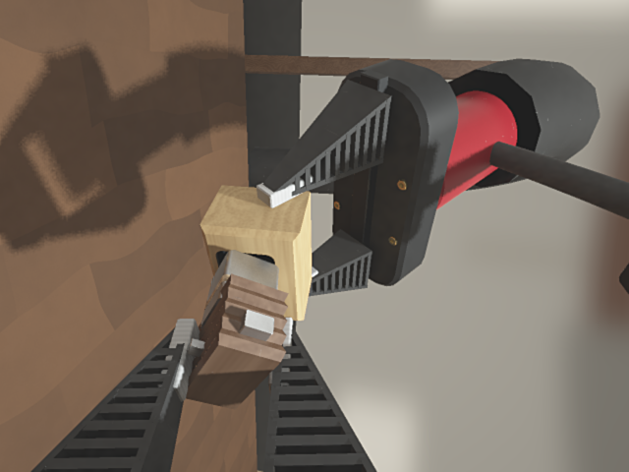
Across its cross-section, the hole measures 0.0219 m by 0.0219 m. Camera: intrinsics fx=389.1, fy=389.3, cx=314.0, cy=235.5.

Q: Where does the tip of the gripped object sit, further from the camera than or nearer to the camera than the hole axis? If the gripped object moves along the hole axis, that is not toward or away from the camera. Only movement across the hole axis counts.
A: Nearer
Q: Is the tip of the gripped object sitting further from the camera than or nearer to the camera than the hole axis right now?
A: Nearer
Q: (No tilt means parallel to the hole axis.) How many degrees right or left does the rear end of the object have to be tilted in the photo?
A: 8.1° left.
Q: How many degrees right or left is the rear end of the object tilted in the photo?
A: 8.1° right.
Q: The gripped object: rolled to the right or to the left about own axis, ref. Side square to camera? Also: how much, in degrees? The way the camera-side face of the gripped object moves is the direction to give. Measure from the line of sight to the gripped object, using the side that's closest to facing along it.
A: Right, 16.6 degrees
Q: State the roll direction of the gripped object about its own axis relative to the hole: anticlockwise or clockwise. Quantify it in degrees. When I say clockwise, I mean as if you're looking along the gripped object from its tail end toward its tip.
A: Clockwise, 29.9 degrees
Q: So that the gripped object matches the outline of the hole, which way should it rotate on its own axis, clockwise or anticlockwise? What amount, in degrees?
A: Anticlockwise, 29.9 degrees
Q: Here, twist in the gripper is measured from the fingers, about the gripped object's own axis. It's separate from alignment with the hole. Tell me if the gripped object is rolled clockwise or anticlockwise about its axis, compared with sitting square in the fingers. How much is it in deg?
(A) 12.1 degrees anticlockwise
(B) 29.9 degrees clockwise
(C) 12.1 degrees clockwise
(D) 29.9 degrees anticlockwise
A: B
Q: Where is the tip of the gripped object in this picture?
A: (245, 273)
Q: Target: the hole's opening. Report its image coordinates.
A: (247, 273)
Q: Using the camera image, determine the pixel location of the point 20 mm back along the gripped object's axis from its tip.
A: (238, 315)
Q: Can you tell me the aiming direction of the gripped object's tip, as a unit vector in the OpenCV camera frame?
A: [-0.01, -0.67, 0.74]
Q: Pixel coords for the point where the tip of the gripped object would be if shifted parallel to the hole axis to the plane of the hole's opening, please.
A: (246, 269)
